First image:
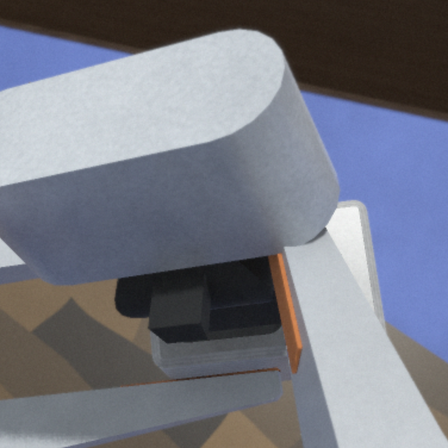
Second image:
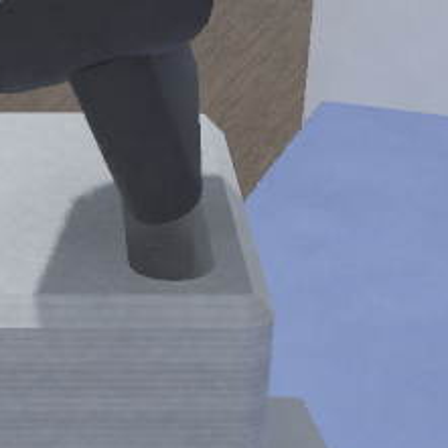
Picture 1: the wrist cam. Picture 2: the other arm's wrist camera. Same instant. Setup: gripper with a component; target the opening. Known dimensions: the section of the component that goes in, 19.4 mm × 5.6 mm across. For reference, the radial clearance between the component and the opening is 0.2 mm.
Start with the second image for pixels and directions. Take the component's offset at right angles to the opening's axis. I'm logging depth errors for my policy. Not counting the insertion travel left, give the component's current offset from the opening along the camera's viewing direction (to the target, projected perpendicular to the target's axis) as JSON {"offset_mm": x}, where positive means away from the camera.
{"offset_mm": 2.7}
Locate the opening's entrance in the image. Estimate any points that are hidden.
(165, 224)
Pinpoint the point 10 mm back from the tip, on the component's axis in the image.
(120, 29)
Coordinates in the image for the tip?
(165, 140)
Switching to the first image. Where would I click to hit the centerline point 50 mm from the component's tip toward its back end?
(107, 127)
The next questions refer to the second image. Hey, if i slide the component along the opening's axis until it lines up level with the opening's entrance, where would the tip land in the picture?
(162, 210)
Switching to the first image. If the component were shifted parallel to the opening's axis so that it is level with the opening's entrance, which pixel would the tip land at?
(241, 319)
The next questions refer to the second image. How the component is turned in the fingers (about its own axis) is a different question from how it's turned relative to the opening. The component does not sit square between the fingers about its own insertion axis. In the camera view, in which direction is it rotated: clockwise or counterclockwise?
Clockwise
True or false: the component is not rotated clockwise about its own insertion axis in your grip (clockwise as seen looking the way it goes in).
False
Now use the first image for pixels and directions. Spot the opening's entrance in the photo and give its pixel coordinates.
(226, 321)
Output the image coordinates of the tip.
(240, 314)
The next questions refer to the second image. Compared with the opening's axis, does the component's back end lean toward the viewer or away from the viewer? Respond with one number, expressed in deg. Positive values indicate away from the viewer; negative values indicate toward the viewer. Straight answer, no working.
-19
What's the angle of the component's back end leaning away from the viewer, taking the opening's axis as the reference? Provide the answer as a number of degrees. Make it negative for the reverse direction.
-19
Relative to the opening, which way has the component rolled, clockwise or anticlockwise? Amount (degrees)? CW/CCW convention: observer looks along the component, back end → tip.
clockwise, 6°
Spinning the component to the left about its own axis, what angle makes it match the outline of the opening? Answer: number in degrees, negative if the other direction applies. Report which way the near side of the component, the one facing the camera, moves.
-6
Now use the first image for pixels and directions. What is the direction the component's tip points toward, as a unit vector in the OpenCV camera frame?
[0.43, 0.53, 0.73]
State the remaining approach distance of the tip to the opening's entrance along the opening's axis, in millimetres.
5.5 mm
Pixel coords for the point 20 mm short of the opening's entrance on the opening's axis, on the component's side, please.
(220, 300)
